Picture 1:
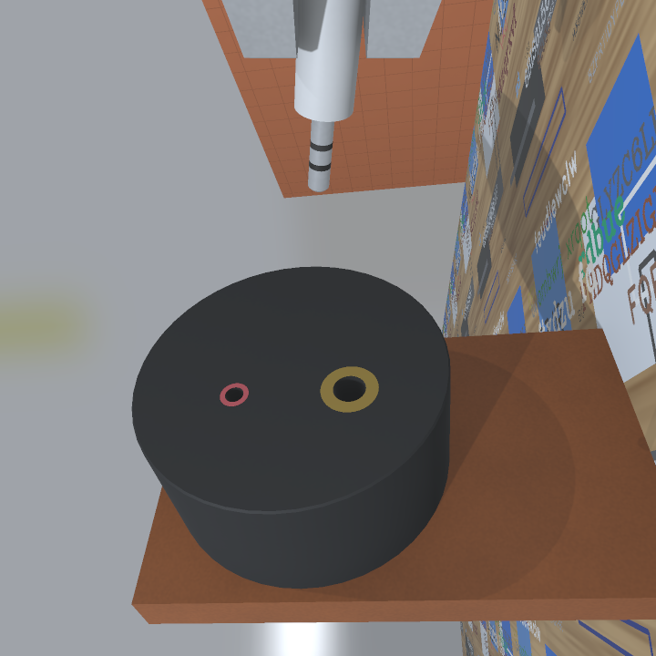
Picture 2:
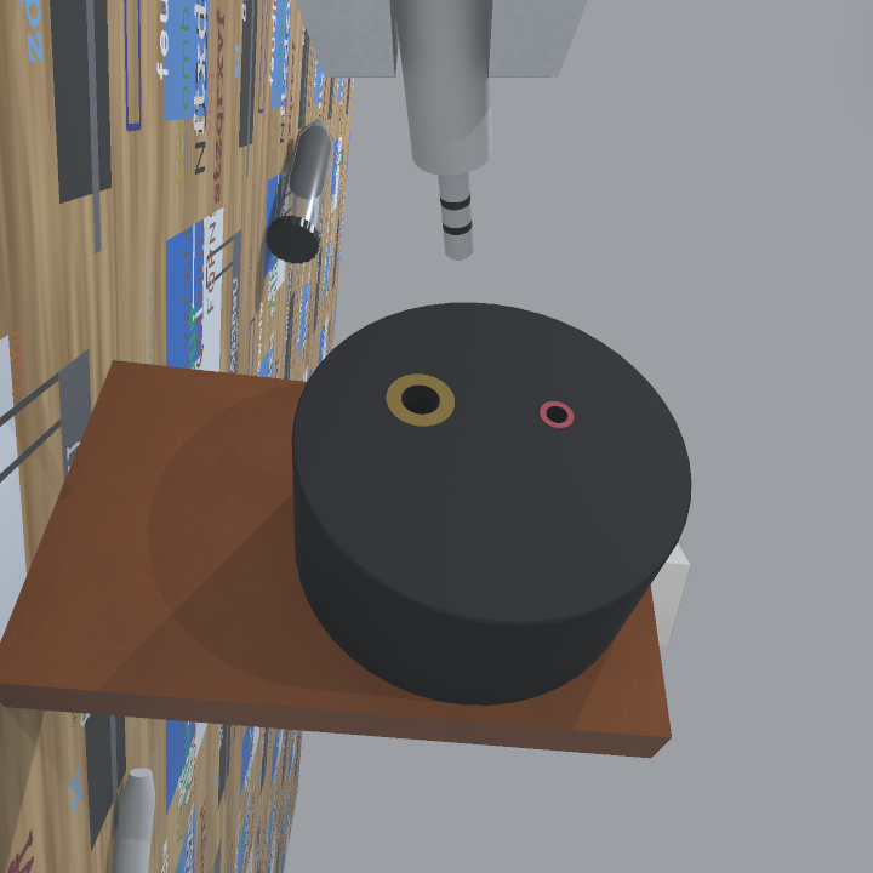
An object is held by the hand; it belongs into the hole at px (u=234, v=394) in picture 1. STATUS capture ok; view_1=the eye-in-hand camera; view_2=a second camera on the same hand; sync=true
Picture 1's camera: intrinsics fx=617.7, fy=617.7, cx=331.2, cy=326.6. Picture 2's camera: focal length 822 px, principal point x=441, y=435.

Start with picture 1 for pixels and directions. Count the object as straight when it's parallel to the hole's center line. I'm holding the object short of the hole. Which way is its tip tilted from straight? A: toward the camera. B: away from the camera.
B
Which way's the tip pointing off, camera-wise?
Away from the camera.
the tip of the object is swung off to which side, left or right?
left
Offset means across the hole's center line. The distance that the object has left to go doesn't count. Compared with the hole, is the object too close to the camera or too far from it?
Too far
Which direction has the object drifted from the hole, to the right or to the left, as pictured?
It has drifted to the right.
